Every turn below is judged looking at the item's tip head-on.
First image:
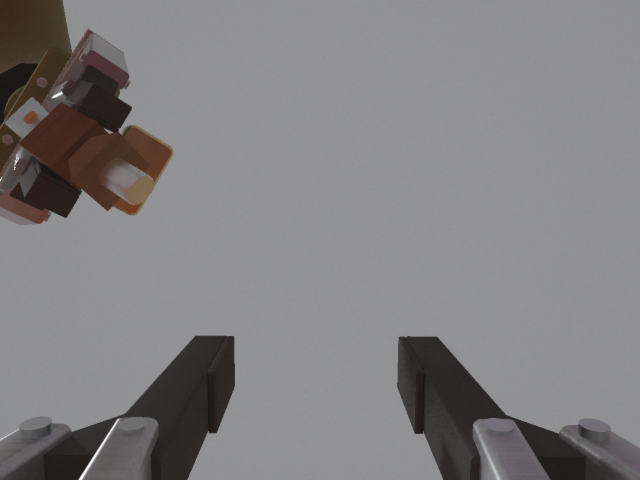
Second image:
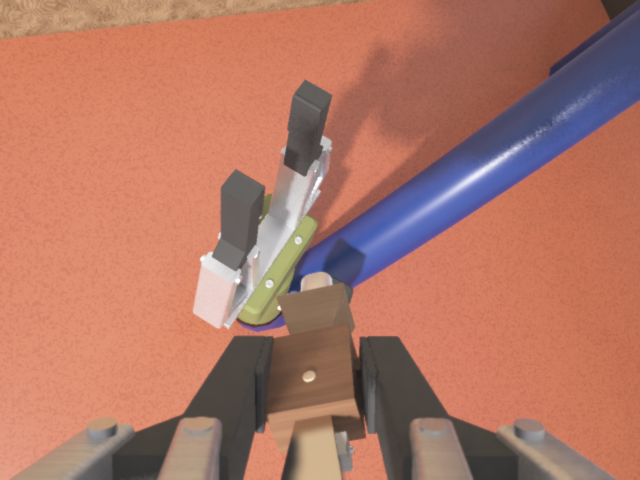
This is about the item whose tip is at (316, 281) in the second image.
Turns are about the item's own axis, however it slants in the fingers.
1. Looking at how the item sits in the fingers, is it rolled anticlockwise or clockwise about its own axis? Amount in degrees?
14 degrees clockwise
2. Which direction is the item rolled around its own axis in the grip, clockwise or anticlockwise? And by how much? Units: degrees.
14 degrees clockwise
